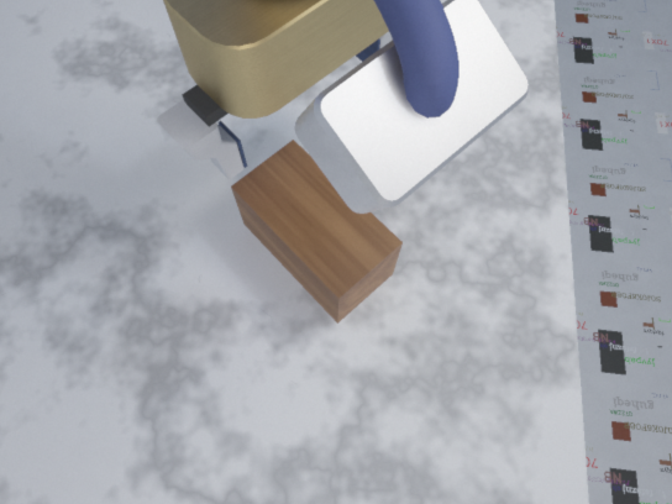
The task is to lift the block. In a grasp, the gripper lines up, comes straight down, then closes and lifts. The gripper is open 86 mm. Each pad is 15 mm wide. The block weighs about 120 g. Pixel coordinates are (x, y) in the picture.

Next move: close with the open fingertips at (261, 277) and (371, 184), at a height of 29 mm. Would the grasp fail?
No.
